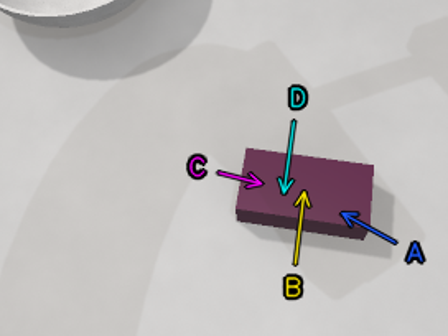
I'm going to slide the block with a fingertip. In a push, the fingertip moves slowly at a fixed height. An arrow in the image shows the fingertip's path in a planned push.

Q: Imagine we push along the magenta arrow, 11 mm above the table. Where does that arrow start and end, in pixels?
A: From (218, 172) to (261, 183)

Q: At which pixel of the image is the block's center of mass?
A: (304, 193)

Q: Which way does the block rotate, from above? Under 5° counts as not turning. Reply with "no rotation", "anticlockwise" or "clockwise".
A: no rotation
